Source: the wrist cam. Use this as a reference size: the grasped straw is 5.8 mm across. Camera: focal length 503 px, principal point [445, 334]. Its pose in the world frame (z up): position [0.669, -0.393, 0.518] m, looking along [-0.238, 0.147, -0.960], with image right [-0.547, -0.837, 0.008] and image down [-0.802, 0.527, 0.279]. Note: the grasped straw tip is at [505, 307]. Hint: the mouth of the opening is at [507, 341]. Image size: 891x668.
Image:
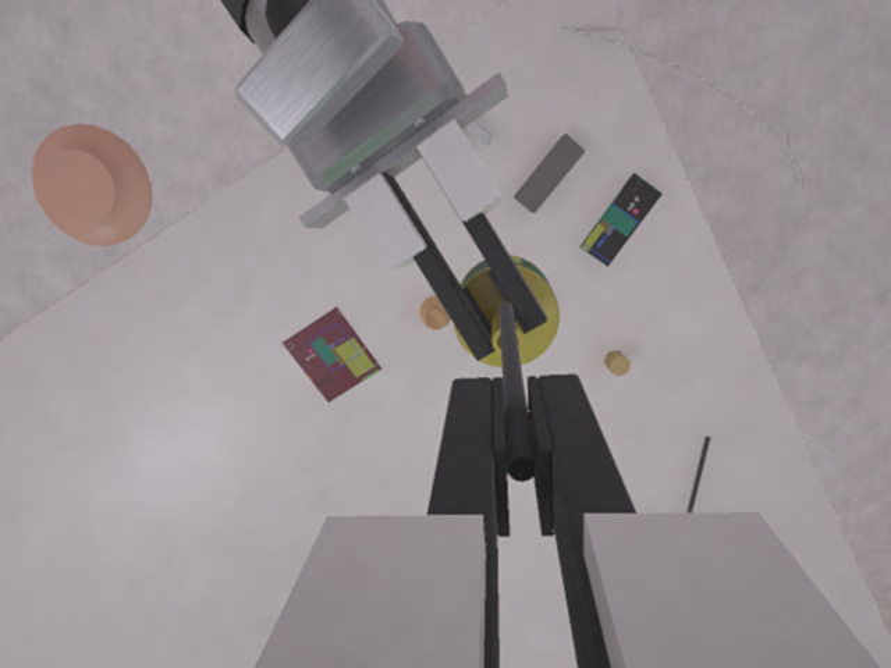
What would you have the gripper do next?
Move the grasped straw 16 mm further from the camera. Then guide it straight in.

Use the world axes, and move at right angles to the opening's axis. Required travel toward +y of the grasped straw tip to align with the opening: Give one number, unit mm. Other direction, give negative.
8

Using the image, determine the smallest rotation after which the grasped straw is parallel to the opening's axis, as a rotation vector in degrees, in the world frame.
[0, 0, 0]

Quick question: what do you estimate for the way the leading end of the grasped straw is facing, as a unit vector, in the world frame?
[-0.03, -0.10, -0.99]

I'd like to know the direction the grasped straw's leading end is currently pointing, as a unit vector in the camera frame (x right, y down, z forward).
[0.09, -0.31, 0.95]

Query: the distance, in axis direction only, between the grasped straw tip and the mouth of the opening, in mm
2 mm

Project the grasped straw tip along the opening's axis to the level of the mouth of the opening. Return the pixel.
[505, 306]
